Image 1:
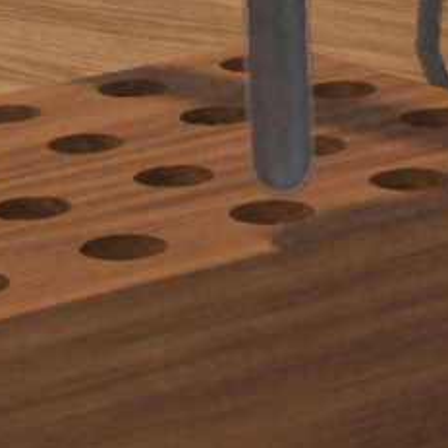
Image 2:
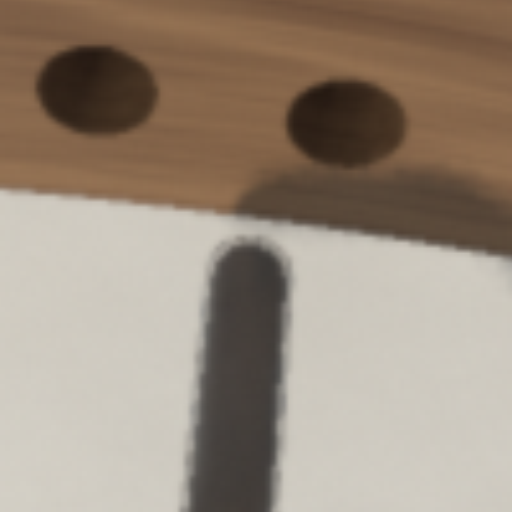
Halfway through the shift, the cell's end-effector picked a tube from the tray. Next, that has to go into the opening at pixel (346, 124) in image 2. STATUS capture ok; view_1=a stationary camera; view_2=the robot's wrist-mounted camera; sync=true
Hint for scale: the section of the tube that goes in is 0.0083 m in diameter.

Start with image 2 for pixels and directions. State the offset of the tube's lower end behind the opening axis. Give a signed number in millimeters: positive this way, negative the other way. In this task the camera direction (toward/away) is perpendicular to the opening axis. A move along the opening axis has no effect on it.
11.1
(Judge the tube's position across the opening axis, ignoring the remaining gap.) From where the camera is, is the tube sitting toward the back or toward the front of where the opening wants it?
back
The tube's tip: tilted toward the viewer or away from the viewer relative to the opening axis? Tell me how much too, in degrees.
0 degrees
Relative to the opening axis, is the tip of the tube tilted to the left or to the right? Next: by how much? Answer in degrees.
0 degrees
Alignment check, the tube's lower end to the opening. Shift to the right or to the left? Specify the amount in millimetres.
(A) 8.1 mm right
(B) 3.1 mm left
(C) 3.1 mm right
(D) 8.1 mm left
A
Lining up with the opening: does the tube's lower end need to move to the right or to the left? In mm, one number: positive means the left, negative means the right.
-8.1
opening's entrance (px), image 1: (271, 212)
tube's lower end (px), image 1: (282, 195)
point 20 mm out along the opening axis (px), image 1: (266, 61)
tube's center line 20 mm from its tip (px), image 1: (277, 38)
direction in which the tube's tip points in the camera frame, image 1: [0.05, 0.96, 0.29]
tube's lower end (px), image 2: (251, 247)
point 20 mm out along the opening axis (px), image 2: (340, 276)
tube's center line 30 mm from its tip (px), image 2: (230, 500)
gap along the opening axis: 6.1 mm
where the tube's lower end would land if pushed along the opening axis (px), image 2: (255, 203)
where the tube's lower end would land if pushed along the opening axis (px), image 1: (284, 242)
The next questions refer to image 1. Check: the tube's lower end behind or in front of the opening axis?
in front
